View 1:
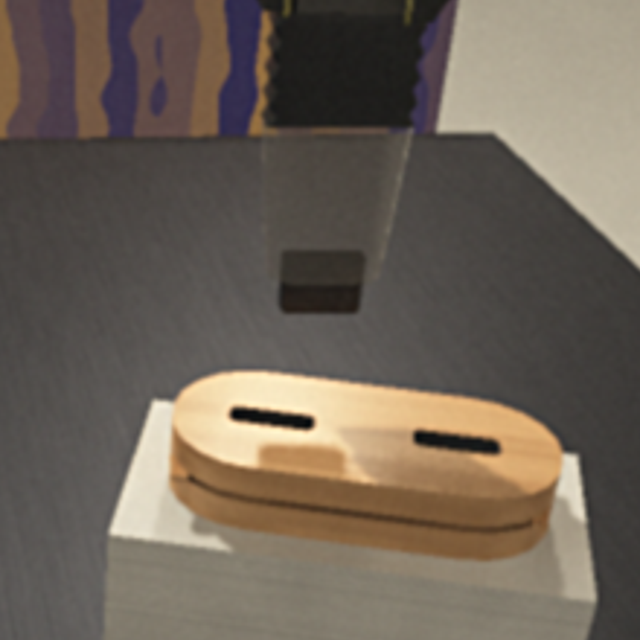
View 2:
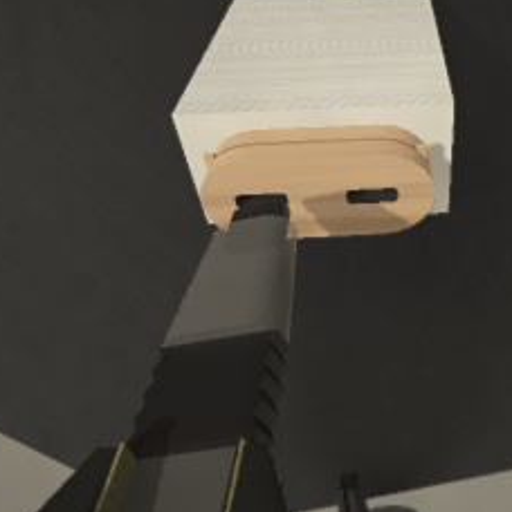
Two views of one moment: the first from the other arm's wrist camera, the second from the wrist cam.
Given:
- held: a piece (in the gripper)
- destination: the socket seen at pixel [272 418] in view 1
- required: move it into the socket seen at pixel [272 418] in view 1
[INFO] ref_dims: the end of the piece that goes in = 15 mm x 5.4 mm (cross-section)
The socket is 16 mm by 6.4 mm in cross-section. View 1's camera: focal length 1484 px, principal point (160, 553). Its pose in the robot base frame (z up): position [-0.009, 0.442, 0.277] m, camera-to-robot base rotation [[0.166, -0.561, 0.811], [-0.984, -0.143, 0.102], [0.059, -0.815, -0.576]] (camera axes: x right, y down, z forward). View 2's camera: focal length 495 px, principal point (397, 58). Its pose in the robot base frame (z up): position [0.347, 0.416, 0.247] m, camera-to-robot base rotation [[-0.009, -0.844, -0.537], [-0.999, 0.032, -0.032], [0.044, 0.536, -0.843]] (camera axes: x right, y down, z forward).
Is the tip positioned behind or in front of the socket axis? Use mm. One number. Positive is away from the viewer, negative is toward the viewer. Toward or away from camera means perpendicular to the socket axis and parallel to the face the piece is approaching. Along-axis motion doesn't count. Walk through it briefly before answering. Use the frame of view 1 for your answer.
View 1: tip at (318, 308), socket at (272, 418)
View 2: tip at (262, 210), socket at (261, 201)
Let g be the gap along the axis, d the offset away from view 1's camera, and s the offset to the right in view 1
s ≈ 5.9 mm
In view 1 it looks 21.1 mm out along the axis: 0.87 g + 0.49 d - 0.01 s = 21.1
In view 2 it looks 2.4 mm out along the axis: 0.76 g - 0.61 d - 0.22 s = 2.4
Solving: g = 16.3 mm, d = 14.2 mm
So: +14.2

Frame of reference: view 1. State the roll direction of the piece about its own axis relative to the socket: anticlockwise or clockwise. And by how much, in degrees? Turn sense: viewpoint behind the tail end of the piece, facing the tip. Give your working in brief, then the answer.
Across its tip, its midline runs from (280, 308) to (356, 307)
Matched to the socket, that would run from (279, 304) to (356, 311)
So it's rolled about 14° anticlockwise
So: 14 degrees anticlockwise

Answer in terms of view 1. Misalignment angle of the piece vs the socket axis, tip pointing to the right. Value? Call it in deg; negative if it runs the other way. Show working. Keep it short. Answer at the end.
Tip at (318, 308)
50 mm back along its center line: (346, 32)
If it were straight, that would be at (354, 32)
The difference has a component of 8.4 px to the left
At about 6.06 px/mm, that's 8.4 / 6.06 = 1.4 mm
Its tail end leans asin(1.4 / 50) = 2° that way, so its tip points to the right
So: +2
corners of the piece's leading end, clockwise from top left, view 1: (278, 302), (353, 301), (358, 313), (282, 314)
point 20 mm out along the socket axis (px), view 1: (283, 319)
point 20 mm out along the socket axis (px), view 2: (248, 258)
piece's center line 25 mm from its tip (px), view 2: (238, 301)
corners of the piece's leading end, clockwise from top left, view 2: (233, 209), (284, 199), (291, 212), (241, 222)
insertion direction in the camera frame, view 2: [-0.04, -0.54, 0.84]
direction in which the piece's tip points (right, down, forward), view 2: [-0.02, -0.54, 0.84]
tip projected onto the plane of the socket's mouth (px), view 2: (272, 166)
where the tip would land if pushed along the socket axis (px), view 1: (308, 385)
